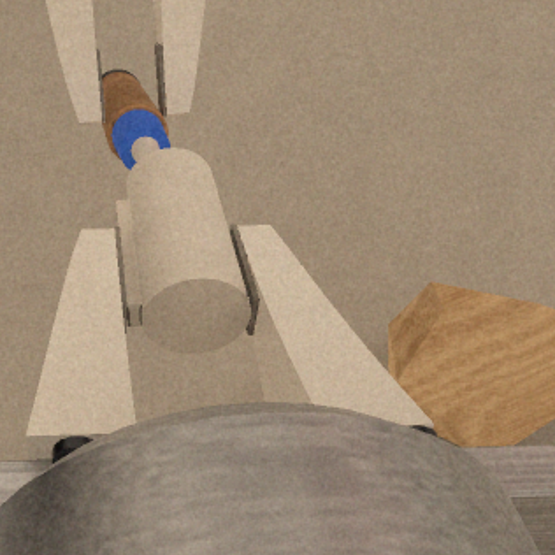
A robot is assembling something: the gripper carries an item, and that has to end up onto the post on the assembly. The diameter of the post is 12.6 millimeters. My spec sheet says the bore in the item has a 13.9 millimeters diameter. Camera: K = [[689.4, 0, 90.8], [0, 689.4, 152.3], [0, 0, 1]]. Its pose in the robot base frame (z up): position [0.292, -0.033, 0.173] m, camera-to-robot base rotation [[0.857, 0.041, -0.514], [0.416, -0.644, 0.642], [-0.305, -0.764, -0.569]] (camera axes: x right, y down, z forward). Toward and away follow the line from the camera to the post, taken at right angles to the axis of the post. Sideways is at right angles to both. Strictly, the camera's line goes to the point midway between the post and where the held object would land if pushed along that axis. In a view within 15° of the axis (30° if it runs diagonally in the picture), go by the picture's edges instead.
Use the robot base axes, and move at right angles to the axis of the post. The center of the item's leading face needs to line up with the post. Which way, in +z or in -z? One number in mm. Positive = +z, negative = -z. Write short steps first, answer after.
Move right ≈ -1.4 mm, along [0.78, 0.61, 0.12]
Move away from the camera ≈ -1.7 mm, along [0.29, -0.19, -0.94]
z: -1.4 × 0.12 + -1.7 × -0.94 = 1.4 mm
So: 1.4
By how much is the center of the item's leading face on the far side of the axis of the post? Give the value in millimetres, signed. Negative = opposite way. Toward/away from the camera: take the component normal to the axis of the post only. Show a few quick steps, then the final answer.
Leading end at (169, 182), post at (151, 161)
Gap along the axis ≈ 11.4 mm
Pushed straight on, it lands at (160, 165)
Its miss has a component of 7.5 px away from the camera
Scale that way ≈ 4.56 px/mm
Offset = 7.5 / 4.56 = 1.6 mm
So: 1.6
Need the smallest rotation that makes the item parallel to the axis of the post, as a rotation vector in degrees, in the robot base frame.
[-16, -8, 7]
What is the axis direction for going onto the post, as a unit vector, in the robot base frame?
[-0.55, 0.77, -0.33]
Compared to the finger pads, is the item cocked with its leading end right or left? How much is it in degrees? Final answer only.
0°
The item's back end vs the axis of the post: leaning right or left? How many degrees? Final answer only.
10° left
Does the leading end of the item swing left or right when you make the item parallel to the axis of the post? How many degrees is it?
10° left
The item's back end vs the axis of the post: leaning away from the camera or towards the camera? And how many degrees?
16° away
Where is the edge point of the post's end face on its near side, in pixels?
(147, 154)
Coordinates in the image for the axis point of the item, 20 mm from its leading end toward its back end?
(183, 253)
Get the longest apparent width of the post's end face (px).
18
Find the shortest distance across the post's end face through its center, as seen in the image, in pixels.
17
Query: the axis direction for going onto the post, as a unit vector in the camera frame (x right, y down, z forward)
[-0.05, -0.27, 0.96]
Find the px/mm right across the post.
4.8
